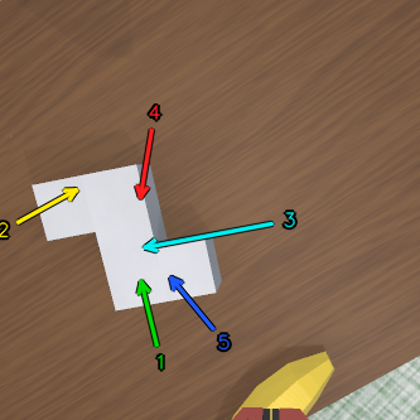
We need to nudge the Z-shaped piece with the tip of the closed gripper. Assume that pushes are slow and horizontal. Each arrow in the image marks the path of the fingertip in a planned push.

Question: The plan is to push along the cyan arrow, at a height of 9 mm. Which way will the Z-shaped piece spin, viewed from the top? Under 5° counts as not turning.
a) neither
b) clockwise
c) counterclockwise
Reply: b
